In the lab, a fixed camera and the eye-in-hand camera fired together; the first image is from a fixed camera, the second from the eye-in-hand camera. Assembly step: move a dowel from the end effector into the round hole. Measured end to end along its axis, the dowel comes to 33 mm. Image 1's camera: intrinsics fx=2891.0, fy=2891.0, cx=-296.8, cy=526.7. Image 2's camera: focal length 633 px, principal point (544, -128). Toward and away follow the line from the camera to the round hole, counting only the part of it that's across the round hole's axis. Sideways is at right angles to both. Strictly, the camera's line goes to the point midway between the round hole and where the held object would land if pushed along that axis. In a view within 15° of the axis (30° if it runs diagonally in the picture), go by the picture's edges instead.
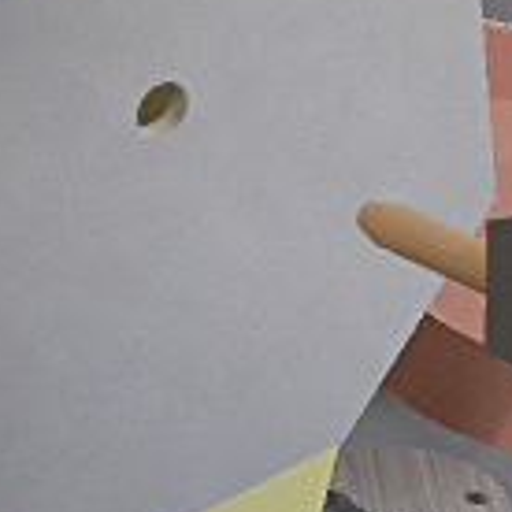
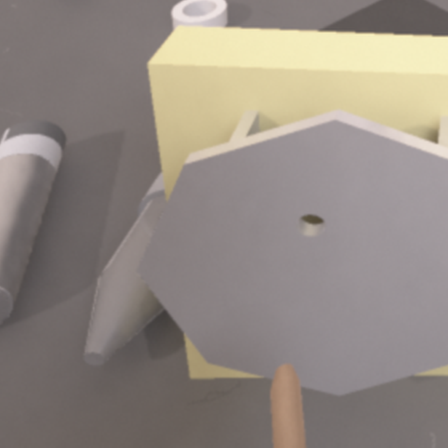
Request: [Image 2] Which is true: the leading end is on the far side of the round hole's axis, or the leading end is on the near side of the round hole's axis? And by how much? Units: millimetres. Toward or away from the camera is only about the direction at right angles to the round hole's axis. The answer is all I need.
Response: near side, 3.3 mm
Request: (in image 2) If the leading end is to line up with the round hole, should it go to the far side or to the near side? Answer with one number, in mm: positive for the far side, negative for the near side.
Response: 3.3
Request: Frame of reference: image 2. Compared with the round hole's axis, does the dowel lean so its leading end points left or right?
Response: left
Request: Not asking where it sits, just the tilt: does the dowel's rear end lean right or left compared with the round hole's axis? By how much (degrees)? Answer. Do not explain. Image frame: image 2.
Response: right, 20.2°
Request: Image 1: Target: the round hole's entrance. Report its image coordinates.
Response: (162, 110)
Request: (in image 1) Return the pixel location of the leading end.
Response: (364, 213)
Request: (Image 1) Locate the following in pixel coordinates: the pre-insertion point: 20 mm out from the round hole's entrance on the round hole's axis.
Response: (262, 186)
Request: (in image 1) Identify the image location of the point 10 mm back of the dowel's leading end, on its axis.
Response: (447, 251)
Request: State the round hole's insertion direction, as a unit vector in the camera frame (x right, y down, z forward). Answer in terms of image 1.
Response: [-0.41, -0.51, 0.76]
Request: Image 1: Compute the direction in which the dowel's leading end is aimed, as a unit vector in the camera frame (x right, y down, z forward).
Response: [-0.70, -0.44, 0.56]
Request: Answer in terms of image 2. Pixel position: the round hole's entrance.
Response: (310, 225)
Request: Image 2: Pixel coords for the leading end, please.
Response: (284, 369)
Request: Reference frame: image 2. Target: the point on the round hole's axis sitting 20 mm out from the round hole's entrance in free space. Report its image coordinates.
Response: (283, 312)
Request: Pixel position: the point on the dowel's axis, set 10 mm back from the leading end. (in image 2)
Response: (288, 429)
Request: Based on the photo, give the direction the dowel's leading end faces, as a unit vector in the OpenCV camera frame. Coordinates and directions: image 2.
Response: [-0.42, -0.35, 0.84]
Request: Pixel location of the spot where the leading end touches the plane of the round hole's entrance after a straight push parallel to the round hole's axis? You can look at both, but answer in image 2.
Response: (327, 217)
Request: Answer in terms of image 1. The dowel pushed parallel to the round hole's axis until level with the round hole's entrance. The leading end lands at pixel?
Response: (195, 87)
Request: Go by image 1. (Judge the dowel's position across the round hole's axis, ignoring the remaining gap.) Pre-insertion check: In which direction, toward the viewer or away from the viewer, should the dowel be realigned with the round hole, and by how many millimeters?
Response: Toward the viewer, 1.9 mm
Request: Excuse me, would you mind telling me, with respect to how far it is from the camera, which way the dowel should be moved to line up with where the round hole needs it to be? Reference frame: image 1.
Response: Nearer the camera
